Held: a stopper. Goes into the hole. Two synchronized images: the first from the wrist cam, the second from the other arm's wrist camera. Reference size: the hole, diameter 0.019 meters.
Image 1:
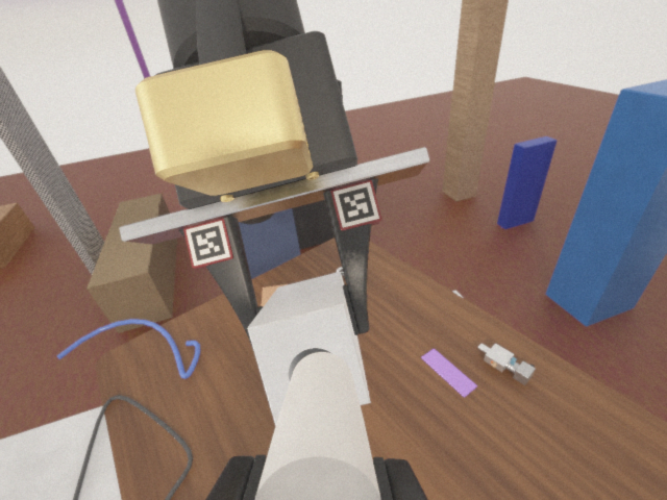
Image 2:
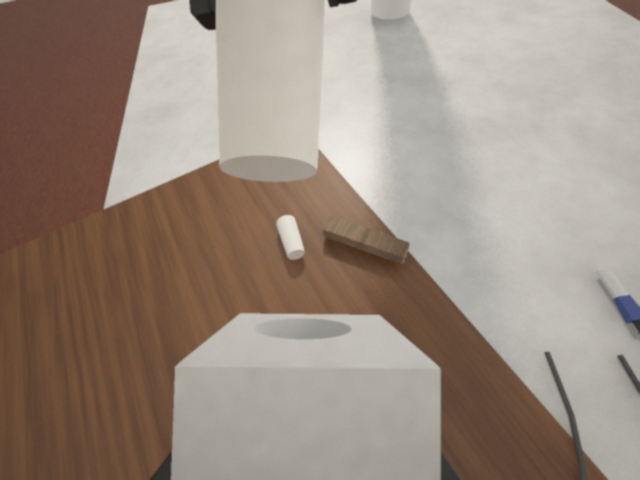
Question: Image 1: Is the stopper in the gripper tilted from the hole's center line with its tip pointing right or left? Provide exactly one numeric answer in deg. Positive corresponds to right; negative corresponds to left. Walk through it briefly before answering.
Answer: Tip at (322, 381)
30 mm back along its center line: (319, 464)
If it were straight, that would be at (317, 462)
The difference has a component of 2.7 px right
At about 5.67 px/mm, that's 2.7 / 5.67 = 0.5 mm
Its tail end leans asin(0.5 / 30) = 1° that way, so its tip points left
=> -1

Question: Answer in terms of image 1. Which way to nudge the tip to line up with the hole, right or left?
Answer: Left

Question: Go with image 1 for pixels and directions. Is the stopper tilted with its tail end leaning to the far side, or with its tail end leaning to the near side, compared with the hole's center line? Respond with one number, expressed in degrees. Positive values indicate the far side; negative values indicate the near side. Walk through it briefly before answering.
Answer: If it were straight, the stopper would be seen about 27° from end-on
It's seen about 27° from end-on
Its tail end leans 27 - 27 = 0°
=> 0

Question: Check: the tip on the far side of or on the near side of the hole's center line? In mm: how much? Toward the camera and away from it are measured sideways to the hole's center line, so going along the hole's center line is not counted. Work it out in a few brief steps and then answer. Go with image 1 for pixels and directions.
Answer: Image 1: tip at (322, 381), hole at (315, 374)
Image 2: tip at (269, 170), hole at (303, 327)
Let g be the gap along the axis, d the offset away from image 1's camera, and s the offset to the right in image 1
s ≈ 2.2 mm
In image 1 it looks 1.6 mm out along the axis: 0.43 g + 0.9 d - 0.02 s = 1.6
In image 2 it looks 25.5 mm out along the axis: 0.98 g + 0.19 d + 0.07 s = 25.5
Solving: g = 28.1 mm, d = -11.6 mm
=> 11.6 mm to the near side

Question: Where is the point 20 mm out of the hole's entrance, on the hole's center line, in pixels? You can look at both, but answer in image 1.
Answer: (312, 405)

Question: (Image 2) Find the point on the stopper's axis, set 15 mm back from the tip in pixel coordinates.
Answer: (270, 84)

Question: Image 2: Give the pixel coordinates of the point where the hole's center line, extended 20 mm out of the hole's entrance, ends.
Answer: (305, 225)

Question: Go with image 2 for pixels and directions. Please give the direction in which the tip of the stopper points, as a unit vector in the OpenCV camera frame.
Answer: [0.00, 1.00, -0.06]

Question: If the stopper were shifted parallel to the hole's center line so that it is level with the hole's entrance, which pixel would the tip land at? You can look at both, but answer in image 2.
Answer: (265, 340)

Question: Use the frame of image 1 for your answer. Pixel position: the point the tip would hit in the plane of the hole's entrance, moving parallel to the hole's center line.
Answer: (324, 342)

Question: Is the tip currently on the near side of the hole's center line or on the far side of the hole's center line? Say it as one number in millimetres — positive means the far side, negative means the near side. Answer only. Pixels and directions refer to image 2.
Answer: -10.0

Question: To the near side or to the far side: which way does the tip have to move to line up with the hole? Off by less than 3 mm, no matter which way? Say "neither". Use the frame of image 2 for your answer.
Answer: Far side
